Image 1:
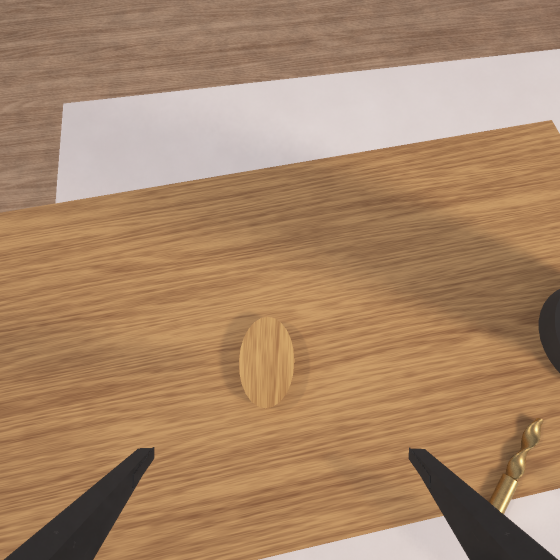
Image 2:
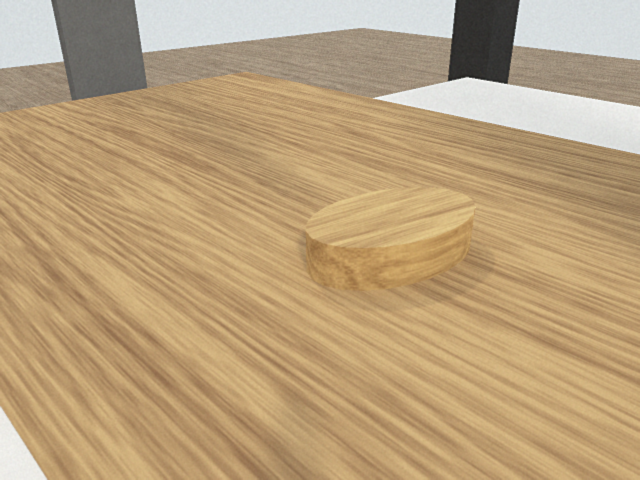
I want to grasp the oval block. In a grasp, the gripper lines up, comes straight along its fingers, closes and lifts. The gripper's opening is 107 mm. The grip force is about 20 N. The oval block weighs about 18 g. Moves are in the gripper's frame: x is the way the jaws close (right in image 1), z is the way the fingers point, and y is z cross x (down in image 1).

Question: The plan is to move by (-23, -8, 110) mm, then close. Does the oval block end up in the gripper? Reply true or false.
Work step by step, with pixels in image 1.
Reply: Open fingertips: (177, 365) and (322, 365)
Their height above the table: 7 mm
Way in: clear.
The fingers overlap it by 9 mm from their tips.
Width at the pads: 39 mm
Once gripped, the pads press on it about 5° from head-on.
Weight: about 18 g
Center of mass: (267, 361)
The pads can hold that.
Answer: true
